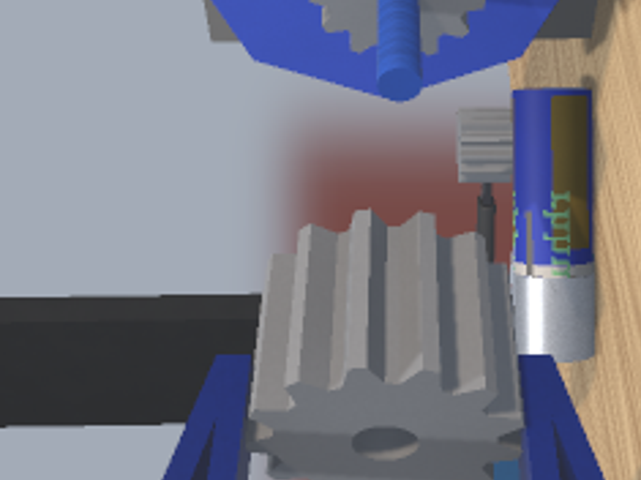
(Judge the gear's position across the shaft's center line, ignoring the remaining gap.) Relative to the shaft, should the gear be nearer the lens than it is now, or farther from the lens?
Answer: Farther
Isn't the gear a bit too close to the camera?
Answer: Yes
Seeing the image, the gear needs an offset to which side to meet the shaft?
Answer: The right
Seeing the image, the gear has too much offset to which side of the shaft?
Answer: The left
